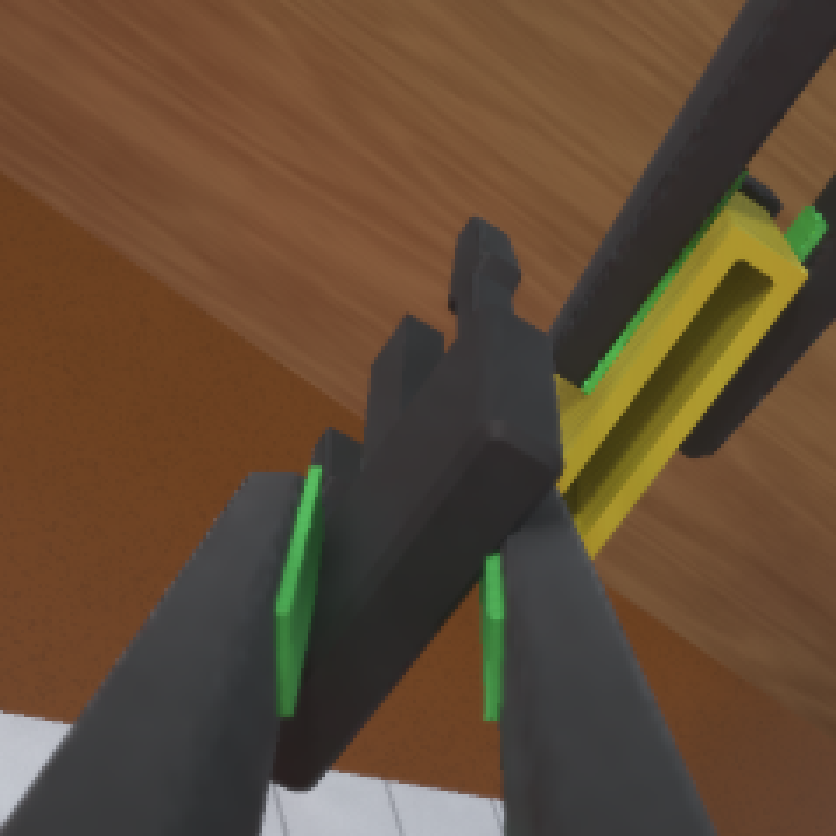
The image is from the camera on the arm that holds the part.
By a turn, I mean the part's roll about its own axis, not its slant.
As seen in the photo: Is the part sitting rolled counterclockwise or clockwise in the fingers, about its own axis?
Clockwise
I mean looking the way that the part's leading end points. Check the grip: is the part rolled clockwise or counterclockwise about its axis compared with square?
Clockwise
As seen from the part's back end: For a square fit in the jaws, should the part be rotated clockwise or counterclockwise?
Counterclockwise
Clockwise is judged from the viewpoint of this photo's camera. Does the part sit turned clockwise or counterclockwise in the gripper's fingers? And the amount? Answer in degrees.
32° clockwise
